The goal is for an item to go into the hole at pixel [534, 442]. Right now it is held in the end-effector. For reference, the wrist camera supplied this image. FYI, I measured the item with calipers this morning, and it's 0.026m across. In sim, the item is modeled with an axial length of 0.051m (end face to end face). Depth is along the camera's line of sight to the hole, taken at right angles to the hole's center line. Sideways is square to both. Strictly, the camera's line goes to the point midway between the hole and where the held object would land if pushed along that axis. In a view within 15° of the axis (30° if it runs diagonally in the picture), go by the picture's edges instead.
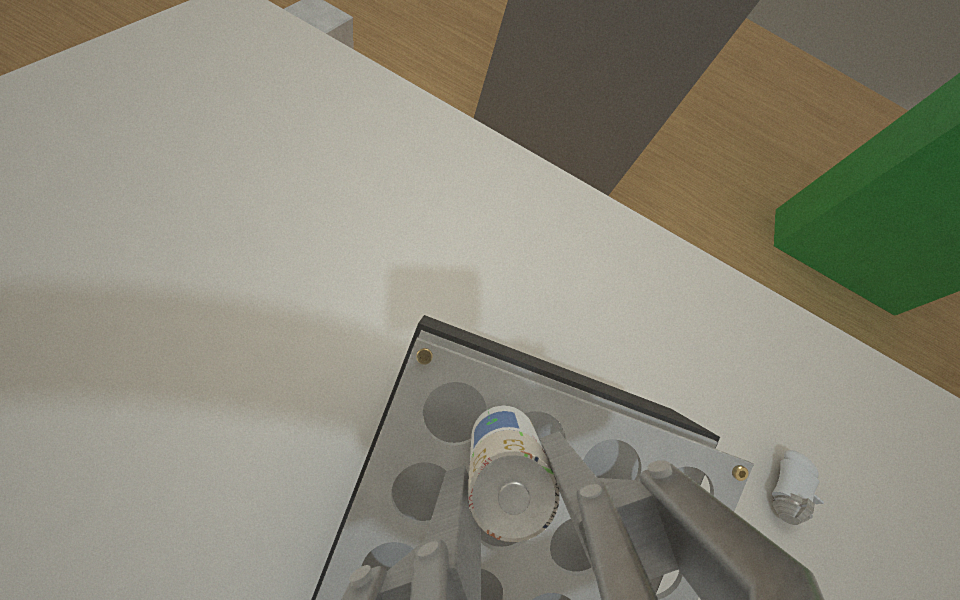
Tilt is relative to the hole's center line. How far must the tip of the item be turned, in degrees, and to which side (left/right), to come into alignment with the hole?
2.7 degrees, left

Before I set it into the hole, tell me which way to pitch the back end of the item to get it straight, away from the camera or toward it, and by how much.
Away from the camera by 4.7°

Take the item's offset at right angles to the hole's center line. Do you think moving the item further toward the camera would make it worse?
Yes

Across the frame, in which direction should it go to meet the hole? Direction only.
right

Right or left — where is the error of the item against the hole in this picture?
Left
